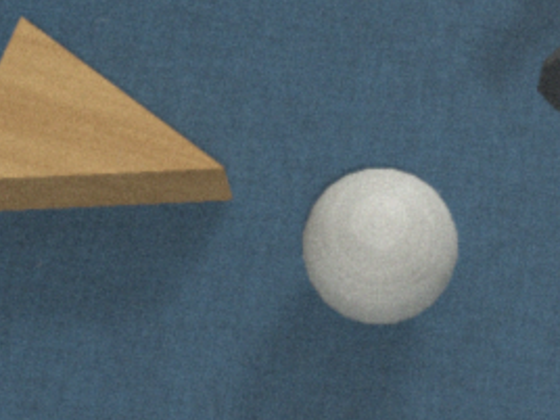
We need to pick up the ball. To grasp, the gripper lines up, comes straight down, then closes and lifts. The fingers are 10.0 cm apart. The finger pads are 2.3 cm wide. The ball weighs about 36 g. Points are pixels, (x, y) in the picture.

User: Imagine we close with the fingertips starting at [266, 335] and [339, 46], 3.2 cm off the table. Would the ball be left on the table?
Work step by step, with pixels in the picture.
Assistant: Way in: clear.
The fingers overlap it by 1.1 cm from their tips.
They only catch its edge, so the first finger pushes it aside.
Answer: Yes.
